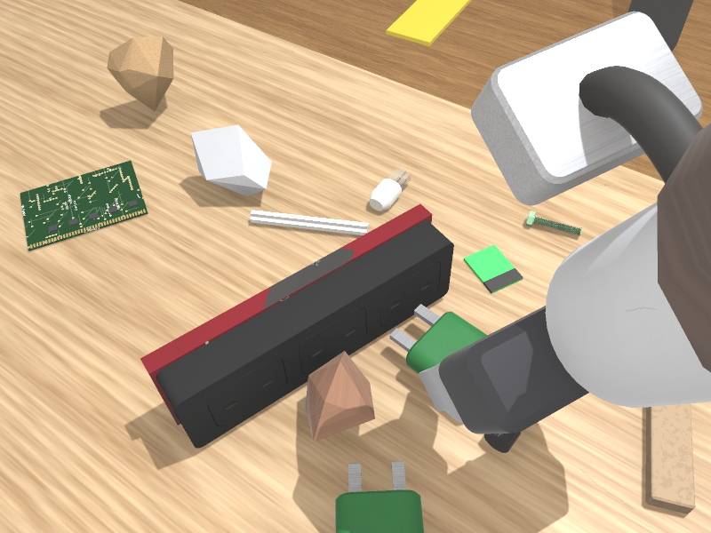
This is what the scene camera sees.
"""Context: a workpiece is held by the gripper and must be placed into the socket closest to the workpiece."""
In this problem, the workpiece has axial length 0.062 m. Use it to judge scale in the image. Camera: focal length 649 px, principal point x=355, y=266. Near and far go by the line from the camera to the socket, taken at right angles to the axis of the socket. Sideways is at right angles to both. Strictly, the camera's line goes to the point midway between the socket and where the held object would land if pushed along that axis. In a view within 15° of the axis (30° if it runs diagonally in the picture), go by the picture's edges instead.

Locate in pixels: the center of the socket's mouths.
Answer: x=410, y=294
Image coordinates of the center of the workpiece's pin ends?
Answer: x=404, y=320
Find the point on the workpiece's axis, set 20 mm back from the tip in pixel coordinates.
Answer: x=432, y=339
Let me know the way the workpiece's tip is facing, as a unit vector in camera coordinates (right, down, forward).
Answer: [-0.73, -0.50, 0.46]
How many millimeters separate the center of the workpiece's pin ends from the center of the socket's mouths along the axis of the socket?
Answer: 5.8 mm
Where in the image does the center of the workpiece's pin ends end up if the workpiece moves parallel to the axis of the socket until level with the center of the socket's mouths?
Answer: x=398, y=314
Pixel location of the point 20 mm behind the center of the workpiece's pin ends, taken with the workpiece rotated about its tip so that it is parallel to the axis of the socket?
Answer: x=426, y=344
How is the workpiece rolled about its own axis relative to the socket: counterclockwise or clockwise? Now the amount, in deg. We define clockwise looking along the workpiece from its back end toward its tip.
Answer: Counterclockwise, 2°
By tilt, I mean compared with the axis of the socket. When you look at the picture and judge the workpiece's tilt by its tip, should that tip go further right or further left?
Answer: The tip should go further right.
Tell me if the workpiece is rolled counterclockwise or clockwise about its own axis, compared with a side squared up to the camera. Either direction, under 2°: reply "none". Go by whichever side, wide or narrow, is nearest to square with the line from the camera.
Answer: Clockwise
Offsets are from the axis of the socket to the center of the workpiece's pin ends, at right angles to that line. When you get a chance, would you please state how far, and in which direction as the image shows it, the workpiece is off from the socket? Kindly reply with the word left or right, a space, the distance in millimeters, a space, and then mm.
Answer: left 12.8 mm
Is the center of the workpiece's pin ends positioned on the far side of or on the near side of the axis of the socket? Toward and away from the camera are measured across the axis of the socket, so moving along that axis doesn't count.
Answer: Far side
